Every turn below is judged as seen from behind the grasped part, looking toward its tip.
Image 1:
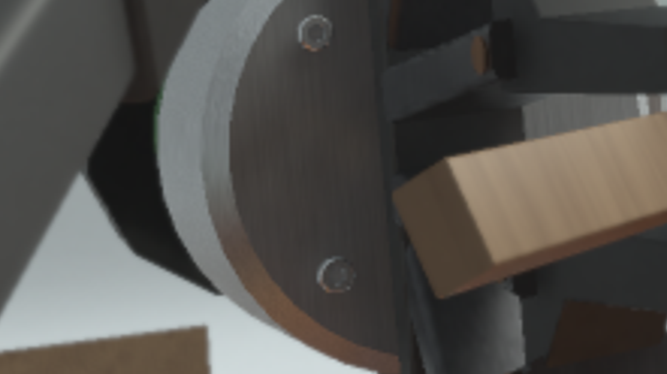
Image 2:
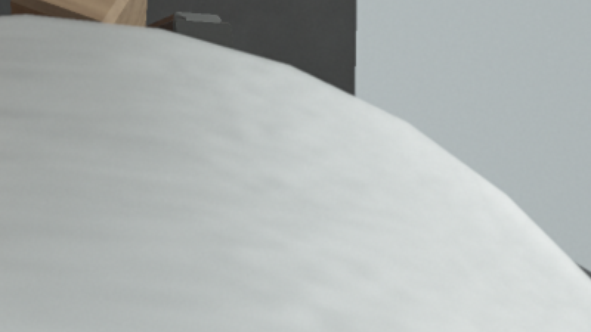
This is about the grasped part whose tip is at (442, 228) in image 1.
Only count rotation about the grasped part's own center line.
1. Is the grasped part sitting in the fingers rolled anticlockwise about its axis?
no
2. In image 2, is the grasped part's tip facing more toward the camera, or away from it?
away
